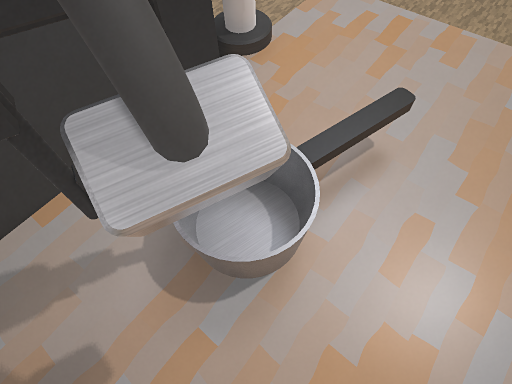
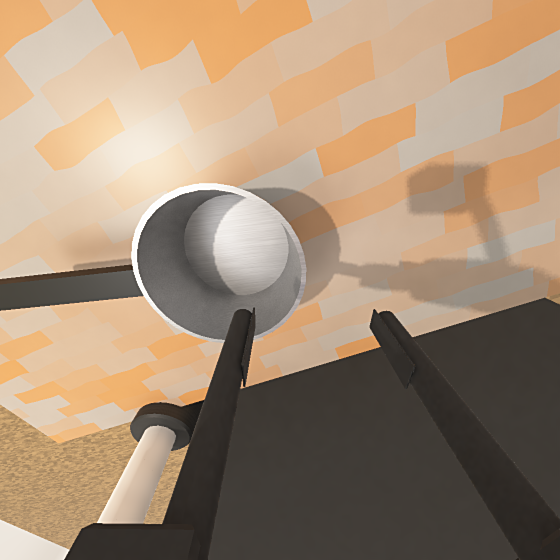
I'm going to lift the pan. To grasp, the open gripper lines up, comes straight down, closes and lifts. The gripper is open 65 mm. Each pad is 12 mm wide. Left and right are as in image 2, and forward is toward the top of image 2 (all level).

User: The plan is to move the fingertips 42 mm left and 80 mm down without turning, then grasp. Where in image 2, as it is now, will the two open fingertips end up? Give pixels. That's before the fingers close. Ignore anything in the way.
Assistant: (218, 264) and (291, 265)

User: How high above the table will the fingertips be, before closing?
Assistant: 27 mm

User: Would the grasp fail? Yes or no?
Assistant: Yes
